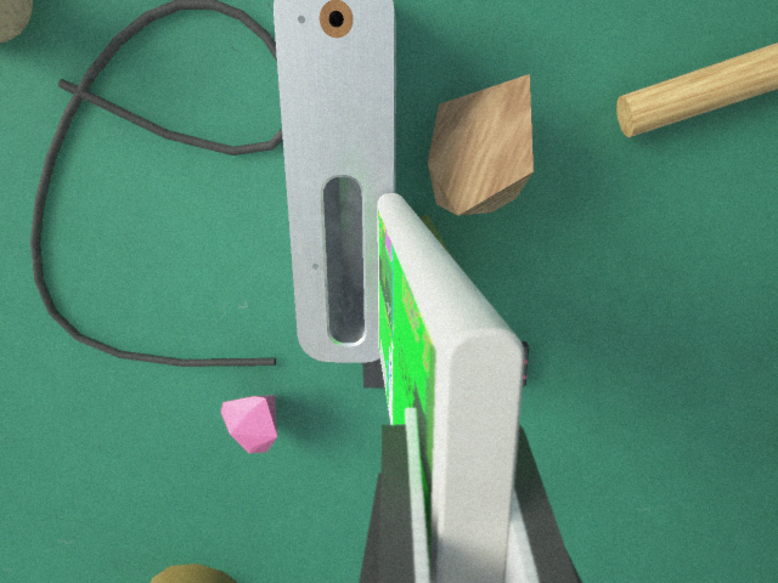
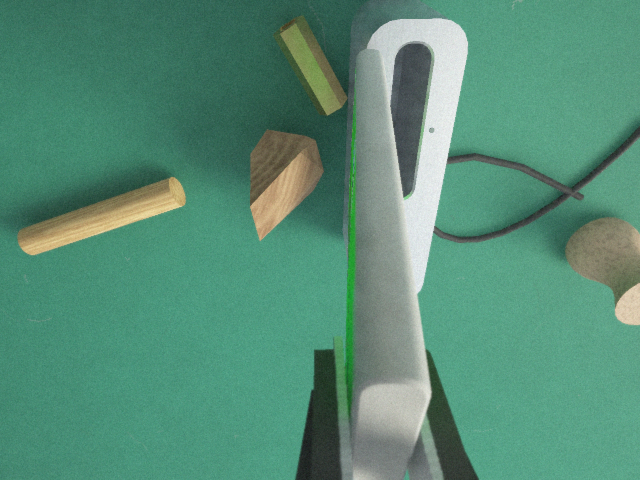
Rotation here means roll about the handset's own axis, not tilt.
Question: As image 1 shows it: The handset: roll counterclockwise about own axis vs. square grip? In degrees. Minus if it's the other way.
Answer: 0

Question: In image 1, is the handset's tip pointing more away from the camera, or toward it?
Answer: away
